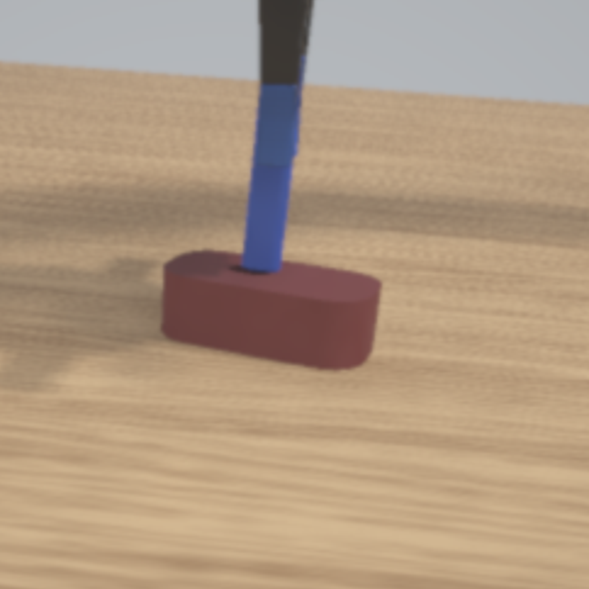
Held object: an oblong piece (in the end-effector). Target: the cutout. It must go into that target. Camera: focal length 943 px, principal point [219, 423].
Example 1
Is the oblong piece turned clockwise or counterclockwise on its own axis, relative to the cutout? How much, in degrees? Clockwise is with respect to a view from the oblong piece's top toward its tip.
Hard to tell from this view: probably between 5° clockwise and 24° counterclockwise. A closer look or another angle would help.
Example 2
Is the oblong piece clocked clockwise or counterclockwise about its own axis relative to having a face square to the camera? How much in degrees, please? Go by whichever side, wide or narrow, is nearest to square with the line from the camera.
Can't tell exactly from this view: somewhere between 30° clockwise and 1° clockwise. A closer look or another angle would help.
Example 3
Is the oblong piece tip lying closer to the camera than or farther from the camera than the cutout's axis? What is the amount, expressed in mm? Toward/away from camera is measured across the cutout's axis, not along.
Unclear from this view: somewhere between 5.0 mm closer and 7.0 mm farther. A closer look or another angle would help.
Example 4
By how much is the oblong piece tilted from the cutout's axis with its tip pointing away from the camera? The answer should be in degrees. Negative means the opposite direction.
1
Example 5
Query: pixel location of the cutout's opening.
[249, 270]
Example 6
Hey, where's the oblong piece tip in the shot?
[260, 269]
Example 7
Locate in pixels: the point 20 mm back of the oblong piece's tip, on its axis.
[268, 203]
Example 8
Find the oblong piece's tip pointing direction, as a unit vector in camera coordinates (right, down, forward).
[-0.09, 0.89, 0.44]
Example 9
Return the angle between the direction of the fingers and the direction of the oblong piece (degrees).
3
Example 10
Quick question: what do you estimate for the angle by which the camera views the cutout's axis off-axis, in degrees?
75
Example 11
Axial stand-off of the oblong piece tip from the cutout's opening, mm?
0.3 mm
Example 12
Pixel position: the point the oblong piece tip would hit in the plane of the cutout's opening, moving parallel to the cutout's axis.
[260, 270]
